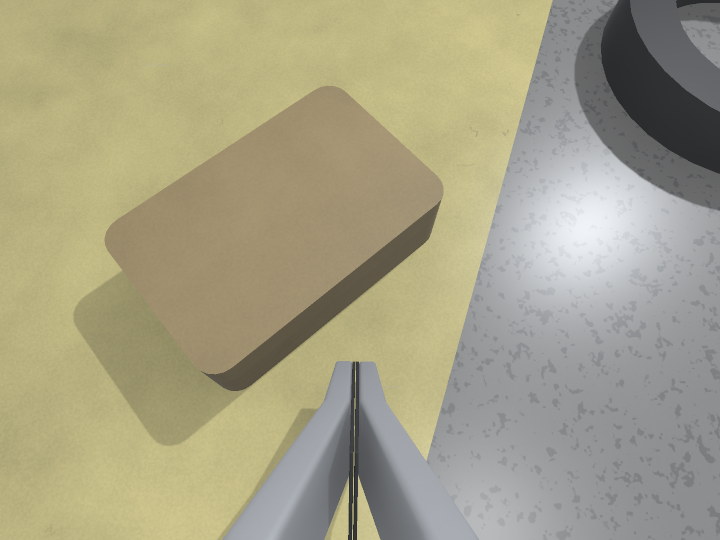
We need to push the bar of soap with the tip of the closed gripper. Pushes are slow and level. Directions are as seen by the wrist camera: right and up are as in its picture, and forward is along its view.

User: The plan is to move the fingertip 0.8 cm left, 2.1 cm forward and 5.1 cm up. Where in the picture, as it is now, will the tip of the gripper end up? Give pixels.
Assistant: [330, 225]

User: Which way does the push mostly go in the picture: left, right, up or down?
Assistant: up

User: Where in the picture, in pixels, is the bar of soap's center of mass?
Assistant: [284, 232]

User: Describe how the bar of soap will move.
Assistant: It slides, and turns counterclockwise by about 30° (seen from above).
